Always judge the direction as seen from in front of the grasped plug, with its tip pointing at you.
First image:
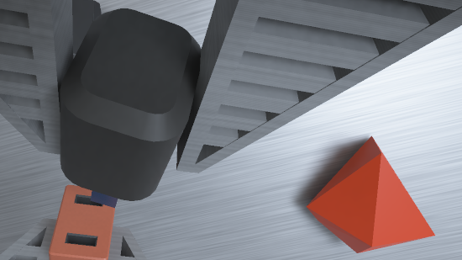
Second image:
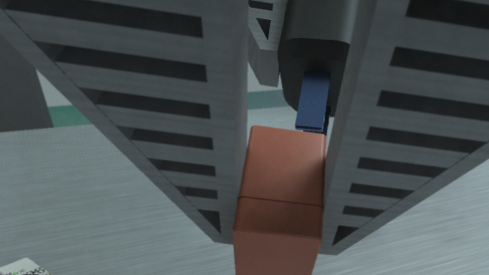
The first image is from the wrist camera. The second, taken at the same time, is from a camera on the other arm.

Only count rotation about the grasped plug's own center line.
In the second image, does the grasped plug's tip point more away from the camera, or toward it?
toward
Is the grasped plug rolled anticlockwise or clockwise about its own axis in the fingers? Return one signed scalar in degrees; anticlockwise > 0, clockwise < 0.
9.2
